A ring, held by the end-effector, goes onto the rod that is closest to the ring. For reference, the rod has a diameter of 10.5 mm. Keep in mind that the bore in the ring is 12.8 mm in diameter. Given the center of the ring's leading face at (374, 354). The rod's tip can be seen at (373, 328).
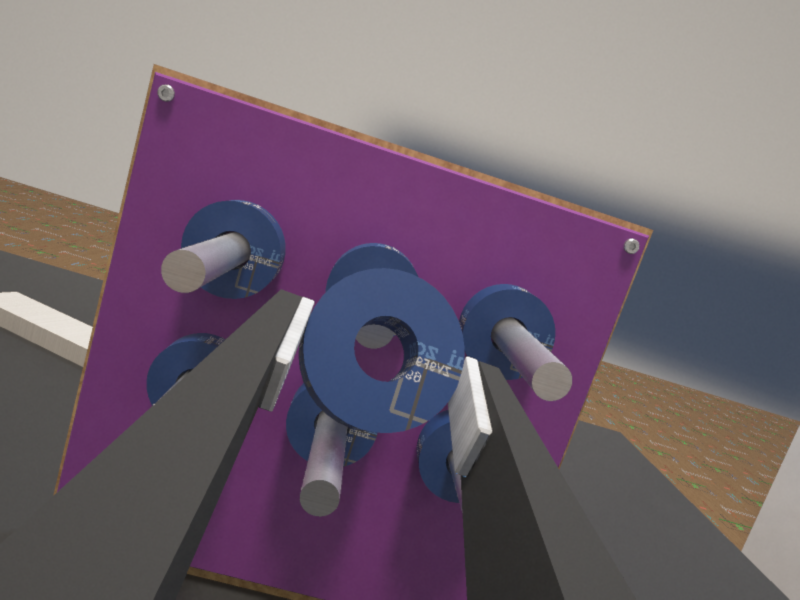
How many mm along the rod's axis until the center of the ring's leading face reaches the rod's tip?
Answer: Can't tell exactly from nearly end-on: probably 12 to 28 mm. A side view would help.
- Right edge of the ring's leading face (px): (445, 355)
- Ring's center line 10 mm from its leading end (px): (385, 349)
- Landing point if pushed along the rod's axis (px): (374, 328)
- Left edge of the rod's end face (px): (352, 328)
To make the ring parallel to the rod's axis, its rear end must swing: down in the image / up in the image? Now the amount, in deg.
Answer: 22 degrees down
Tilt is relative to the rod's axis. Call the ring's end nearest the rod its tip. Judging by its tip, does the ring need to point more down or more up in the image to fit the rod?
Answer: up
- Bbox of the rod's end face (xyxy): [353, 307, 394, 348]
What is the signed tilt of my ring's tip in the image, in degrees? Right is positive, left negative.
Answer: -12°
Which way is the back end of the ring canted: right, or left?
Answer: It's canted right.
